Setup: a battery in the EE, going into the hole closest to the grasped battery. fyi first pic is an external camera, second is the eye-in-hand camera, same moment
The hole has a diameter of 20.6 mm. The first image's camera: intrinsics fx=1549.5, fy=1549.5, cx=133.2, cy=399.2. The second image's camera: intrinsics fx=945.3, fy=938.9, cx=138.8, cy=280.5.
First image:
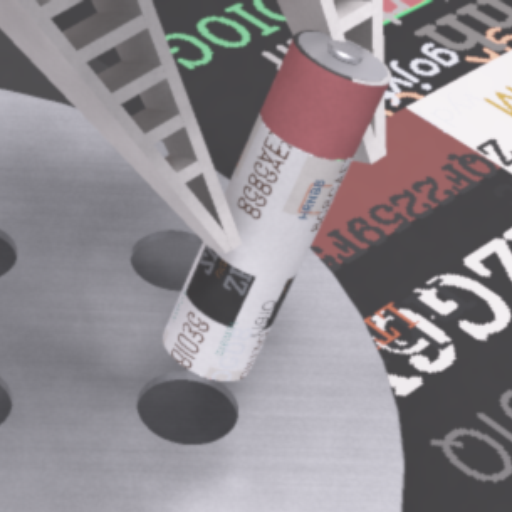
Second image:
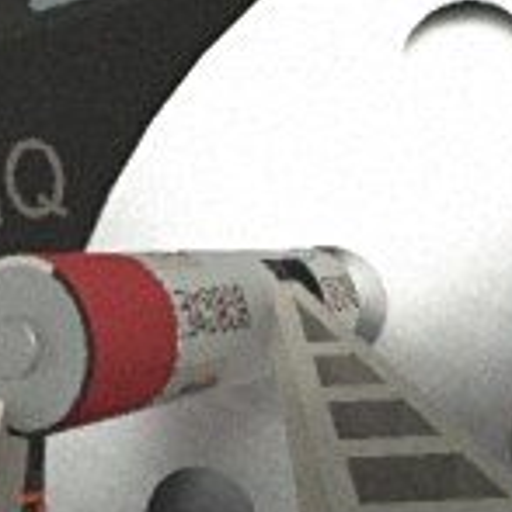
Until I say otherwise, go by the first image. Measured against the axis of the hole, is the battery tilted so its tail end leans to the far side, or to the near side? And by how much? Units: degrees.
far side, 12 deg

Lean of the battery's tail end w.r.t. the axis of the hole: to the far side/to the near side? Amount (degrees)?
far side, 12 deg

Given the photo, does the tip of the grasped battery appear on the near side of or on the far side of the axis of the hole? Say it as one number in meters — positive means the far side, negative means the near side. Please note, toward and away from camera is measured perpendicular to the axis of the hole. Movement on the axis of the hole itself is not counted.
0.000

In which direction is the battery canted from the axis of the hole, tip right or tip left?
left

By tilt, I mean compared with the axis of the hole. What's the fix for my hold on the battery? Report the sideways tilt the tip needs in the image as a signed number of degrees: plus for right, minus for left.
14°
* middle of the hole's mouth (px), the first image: (187, 407)
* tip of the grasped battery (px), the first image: (206, 352)
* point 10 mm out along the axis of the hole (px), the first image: (193, 372)
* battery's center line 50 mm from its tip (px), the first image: (308, 131)
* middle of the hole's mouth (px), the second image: (325, 304)
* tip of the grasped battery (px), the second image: (303, 304)
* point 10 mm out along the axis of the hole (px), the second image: (319, 308)
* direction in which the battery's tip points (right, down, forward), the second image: [0.57, -0.04, 0.82]
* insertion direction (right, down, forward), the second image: [0.29, -0.04, 0.96]
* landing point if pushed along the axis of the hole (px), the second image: (314, 298)
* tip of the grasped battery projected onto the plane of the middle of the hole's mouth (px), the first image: (197, 407)

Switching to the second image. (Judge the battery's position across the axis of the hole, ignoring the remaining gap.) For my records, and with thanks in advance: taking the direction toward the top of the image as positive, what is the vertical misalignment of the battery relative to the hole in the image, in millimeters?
+1 mm

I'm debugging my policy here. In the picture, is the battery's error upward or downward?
Upward
